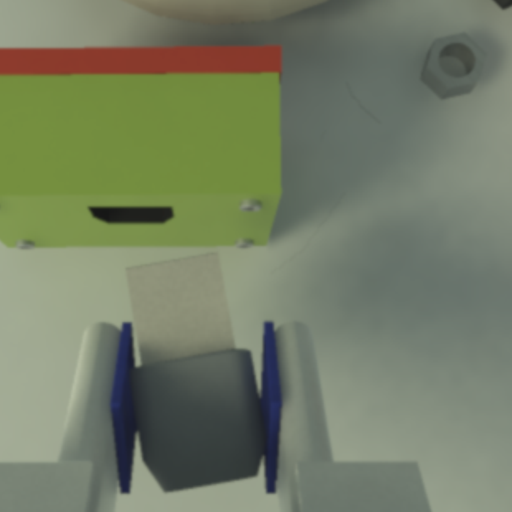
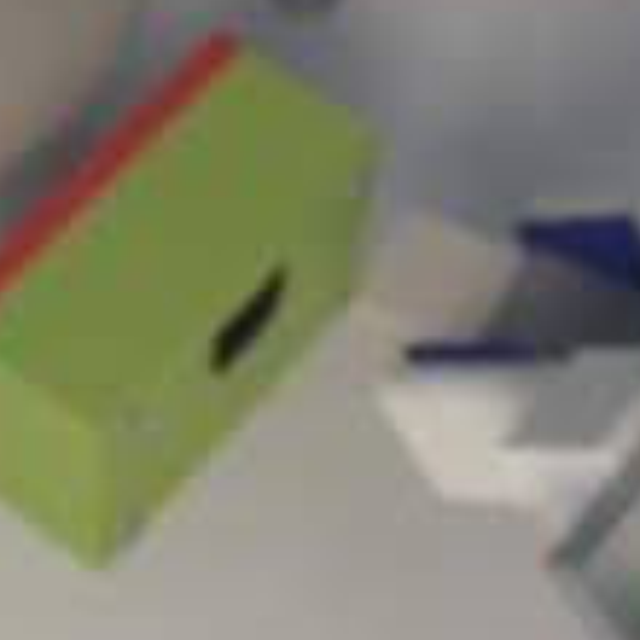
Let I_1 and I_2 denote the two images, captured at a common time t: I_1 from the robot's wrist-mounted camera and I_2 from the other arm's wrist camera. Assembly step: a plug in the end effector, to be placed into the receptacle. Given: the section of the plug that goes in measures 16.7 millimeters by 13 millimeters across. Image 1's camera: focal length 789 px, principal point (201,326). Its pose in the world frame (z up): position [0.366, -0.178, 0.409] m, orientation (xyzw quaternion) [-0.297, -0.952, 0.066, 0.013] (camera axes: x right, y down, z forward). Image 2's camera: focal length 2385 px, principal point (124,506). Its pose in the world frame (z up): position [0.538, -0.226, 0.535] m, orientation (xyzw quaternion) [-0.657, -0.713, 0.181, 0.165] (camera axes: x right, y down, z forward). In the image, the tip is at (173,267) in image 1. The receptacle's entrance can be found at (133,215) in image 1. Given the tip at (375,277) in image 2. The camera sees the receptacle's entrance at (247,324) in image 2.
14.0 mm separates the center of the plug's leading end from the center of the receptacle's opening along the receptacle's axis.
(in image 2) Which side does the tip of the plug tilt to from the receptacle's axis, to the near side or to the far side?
near side
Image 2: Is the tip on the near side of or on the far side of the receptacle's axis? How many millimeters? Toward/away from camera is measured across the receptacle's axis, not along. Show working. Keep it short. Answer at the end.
Image 2: tip at (375,277), receptacle at (247,324)
Image 1: tip at (173,267), receptacle at (133,215)
Let g be the gap along the axis, d the offset away from image 2's camera, and s the offset downward in image 2
s ≈ -15.0 mm
In image 2 it looks 10.8 mm out along the axis: 0.95 g + 0.3 d + 0.01 s = 10.8
In image 1 it looks 7.5 mm across the axis (right is positive): 0.58 d - 0.81 s = 7.5
Solving: g = 14.1 mm, d = -8.0 mm
Final answer: 8.0 mm to the near side
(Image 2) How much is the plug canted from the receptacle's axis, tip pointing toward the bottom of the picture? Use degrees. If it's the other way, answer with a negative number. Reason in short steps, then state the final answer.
Tip at (375,277)
20 mm back along its center line: (509,337)
If it were straight, that would be at (496,356)
The difference has a component of 22.8 px toward the top of the picture
At about 7.58 px/mm, that's 22.8 / 7.58 = 3.0 mm
Its back end leans asin(3.0 / 20) = 9° that way, so its tip points toward the bottom of the picture
Final answer: 9
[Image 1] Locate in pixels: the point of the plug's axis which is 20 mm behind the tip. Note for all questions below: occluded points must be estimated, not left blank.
(192,373)
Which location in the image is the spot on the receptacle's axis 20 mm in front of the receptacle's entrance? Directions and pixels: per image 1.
(132,311)
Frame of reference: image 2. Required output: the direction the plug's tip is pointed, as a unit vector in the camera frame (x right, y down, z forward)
[-0.87, -0.43, 0.24]
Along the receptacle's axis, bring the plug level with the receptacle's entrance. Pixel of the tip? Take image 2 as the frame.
(292,223)
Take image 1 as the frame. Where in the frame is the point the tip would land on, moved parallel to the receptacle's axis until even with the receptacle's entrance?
(173,194)
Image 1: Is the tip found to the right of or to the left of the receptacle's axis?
right
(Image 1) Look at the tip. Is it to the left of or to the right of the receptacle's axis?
right
